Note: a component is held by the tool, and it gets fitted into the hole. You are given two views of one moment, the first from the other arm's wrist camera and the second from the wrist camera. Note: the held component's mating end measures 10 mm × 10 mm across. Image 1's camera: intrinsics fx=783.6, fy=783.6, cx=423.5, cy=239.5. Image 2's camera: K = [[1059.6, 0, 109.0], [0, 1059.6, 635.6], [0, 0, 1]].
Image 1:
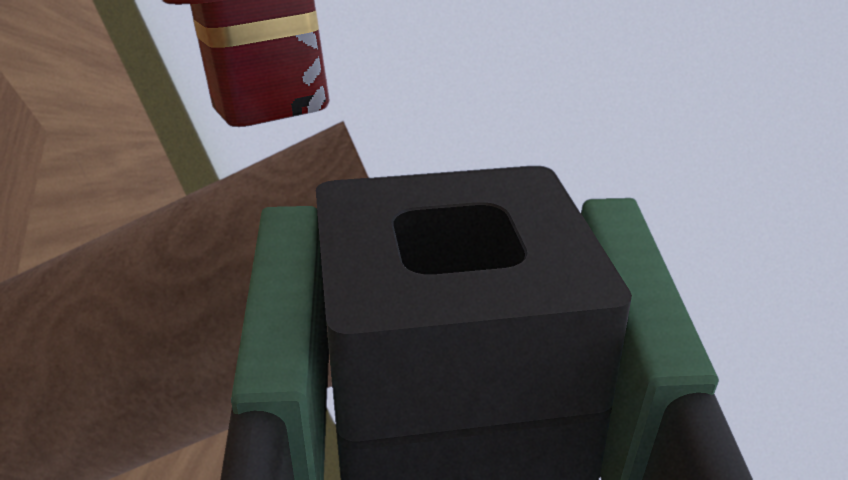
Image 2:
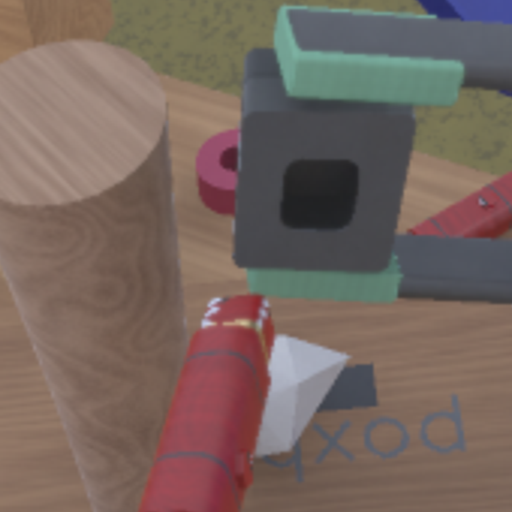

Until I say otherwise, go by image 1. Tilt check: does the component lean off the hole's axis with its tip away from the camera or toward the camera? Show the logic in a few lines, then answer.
If it were straight, the component would be seen about 67° from end-on
It's seen about 76° from end-on
Its rear end leans 76 - 67 = 9° away from the camera, so its tip points toward the camera
Answer: Toward
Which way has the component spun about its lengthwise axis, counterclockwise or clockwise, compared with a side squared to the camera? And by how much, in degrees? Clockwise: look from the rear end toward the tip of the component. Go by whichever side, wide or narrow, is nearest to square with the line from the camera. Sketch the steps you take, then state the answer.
Across its tip, its midline runs from (222, 118) to (317, 98)
Square to the camera, that would run from (221, 115) to (319, 100)
So it's rolled about 12° counterclockwise
Answer: Counterclockwise, 12 deg
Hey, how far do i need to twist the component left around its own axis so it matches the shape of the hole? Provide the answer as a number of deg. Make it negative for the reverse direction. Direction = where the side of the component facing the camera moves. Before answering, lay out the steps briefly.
Across its tip, its midline runs from (222, 118) to (317, 98)
Matched to the hole, that would run from (221, 114) to (319, 101)
So it's rolled about 16° right
Answer: 16
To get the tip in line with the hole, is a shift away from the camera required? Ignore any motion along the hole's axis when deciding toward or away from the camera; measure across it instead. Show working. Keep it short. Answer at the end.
Image 1: tip at (270, 108), hole at (457, 235)
Image 2: tip at (242, 320), hole at (319, 196)
Let g be the gap along the axis, d the offset away from image 1's camera, and s the offset to the right in image 1
s ≈ -17.1 mm
In image 1 it looks 11.9 mm out along the axis: 0.84 g + 0.53 d + 0.07 s = 11.9
In image 2 it looks -13.5 mm across the axis (right is positive): -0.97 d + 0.24 s = -13.5
Solving: g = 9.5 mm, d = 9.7 mm
Answer: No
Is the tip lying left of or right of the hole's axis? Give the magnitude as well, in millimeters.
Left, 17.1 mm
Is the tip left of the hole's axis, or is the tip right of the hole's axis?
Left
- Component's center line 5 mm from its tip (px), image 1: (261, 56)
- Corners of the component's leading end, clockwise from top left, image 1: (212, 107), (303, 89), (332, 108), (232, 129)
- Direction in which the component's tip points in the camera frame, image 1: [0.10, 0.90, 0.42]
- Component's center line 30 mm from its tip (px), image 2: (208, 446)
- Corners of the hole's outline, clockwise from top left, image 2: (286, 159), (361, 161), (350, 231), (279, 229)
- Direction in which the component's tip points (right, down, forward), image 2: [0.24, -0.79, 0.56]
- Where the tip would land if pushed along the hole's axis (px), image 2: (243, 287)
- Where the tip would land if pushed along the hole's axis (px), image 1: (280, 194)
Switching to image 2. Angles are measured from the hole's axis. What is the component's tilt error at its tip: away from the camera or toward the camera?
The tip is off by 3° toward the camera.
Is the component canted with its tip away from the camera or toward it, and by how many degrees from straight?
Tip toward the camera, 3°
